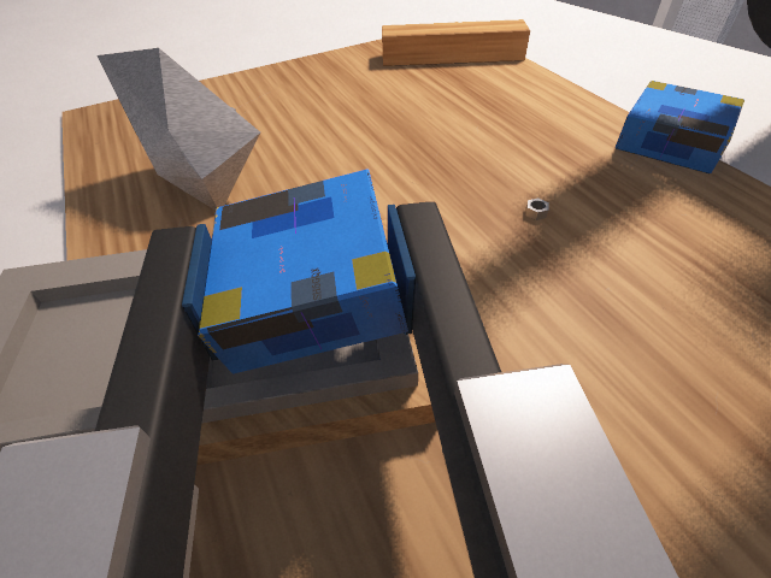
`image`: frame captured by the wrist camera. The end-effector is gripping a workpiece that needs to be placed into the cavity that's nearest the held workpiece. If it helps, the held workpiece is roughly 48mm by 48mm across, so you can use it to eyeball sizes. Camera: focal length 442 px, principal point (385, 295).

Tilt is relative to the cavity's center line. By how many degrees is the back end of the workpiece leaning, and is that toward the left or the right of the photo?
8°, toward the left.
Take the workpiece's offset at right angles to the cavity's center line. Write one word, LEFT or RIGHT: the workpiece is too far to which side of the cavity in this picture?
RIGHT
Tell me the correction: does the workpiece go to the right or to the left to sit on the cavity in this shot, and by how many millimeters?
To the left, 9.3 millimeters
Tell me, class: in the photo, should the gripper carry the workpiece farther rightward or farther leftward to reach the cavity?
It should carry it farther leftward.
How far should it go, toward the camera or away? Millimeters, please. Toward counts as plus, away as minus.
-11.1 mm
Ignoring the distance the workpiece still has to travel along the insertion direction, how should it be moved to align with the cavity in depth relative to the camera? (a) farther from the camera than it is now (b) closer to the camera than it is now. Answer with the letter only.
a
